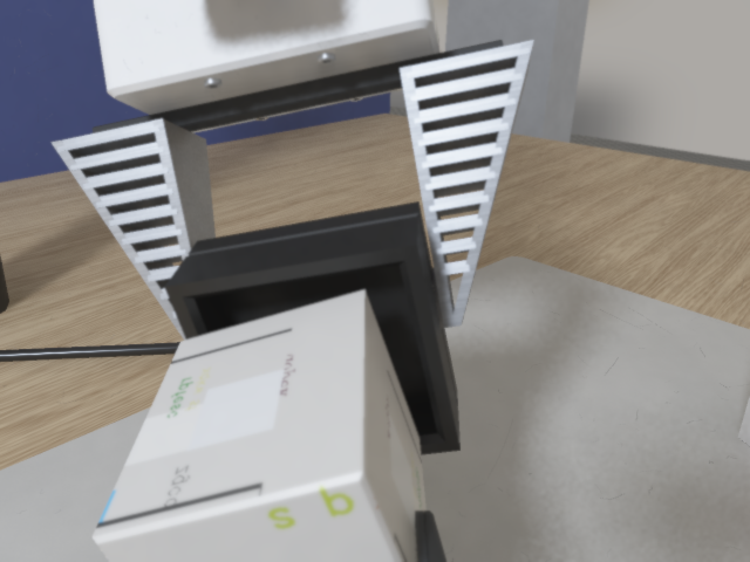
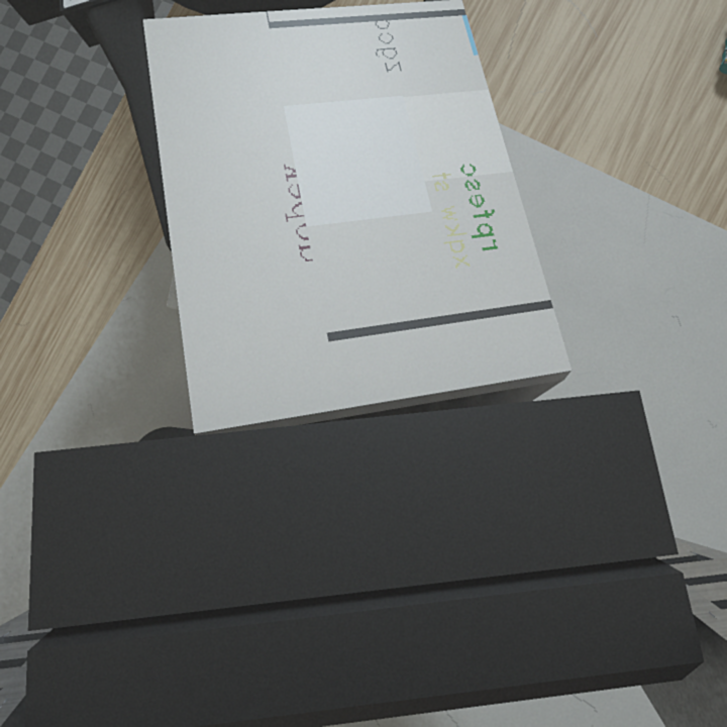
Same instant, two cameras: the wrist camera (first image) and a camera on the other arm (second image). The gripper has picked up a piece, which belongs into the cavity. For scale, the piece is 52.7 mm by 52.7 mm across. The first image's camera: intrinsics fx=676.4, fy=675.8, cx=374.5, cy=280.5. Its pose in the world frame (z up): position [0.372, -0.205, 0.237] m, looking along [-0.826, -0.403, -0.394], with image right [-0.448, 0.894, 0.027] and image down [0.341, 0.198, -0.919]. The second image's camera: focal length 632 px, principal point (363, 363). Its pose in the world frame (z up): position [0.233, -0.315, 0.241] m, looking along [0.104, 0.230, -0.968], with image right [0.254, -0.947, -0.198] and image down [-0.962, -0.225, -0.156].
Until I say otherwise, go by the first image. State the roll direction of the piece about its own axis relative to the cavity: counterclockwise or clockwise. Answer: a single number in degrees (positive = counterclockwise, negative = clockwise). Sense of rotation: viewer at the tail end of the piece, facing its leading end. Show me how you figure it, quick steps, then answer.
Across its leading end, its midline runs from (223, 411) to (390, 367)
Matched to the cavity, that would run from (220, 405) to (392, 373)
So it's rolled about 5° counterclockwise
Final answer: 5
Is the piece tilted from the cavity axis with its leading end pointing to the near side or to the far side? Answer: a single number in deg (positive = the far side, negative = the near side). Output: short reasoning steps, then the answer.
If it were straight, the piece would be seen about 39° from end-on
It's seen about 37° from end-on
Its tail end leans 39 - 37 = 2° to the near side, so its leading end points to the far side
Final answer: 2
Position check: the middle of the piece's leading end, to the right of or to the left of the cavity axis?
Left
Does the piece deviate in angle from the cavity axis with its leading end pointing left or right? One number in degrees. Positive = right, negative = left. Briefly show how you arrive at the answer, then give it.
Leading end at (305, 389)
50 mm back along its center line: (286, 526)
If it were straight, that would be at (268, 529)
The difference has a component of 17.1 px right
At about 4.53 px/mm, that's 17.1 / 4.53 = 3.8 mm
Its tail end leans asin(3.8 / 50) = 4° that way, so its leading end points left
Final answer: -4
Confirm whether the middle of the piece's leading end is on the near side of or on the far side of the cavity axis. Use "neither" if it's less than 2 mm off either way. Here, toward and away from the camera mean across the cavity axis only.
Far side
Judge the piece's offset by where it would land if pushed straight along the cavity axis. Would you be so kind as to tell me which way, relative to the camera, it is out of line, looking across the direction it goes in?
Away from the camera
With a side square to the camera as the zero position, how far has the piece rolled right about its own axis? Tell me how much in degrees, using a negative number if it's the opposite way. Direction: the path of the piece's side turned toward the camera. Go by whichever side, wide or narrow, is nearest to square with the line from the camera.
-26
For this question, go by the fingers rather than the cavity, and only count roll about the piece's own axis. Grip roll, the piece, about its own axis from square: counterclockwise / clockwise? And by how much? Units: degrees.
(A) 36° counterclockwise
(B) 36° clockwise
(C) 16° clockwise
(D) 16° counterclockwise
D
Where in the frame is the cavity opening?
(320, 373)
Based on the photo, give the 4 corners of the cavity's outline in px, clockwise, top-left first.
(191, 302), (399, 268), (437, 438), (254, 459)
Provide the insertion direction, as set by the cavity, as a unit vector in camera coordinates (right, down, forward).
[0.07, -0.48, 0.88]
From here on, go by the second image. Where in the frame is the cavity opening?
(345, 460)
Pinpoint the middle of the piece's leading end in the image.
(370, 441)
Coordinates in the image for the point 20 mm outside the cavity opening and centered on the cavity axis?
(334, 347)
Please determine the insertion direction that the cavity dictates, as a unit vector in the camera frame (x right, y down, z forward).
[0.11, 0.96, -0.28]
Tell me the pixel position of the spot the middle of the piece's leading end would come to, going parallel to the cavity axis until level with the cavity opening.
(372, 459)
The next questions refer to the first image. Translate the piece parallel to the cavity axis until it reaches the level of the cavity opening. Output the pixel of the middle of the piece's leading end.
(307, 383)
